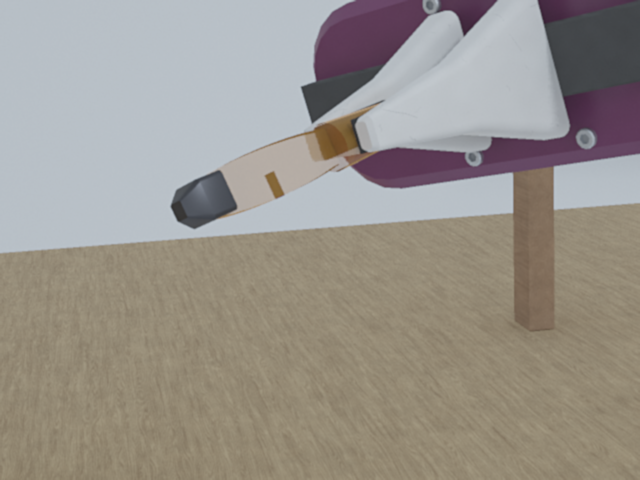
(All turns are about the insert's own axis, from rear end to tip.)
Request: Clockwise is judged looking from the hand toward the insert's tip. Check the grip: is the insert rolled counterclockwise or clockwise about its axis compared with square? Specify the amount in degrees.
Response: clockwise, 11°
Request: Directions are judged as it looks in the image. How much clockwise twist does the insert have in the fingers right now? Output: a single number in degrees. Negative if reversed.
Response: -11
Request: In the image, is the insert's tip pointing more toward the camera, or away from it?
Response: toward
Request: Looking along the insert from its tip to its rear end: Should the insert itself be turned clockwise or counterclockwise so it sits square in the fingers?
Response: clockwise
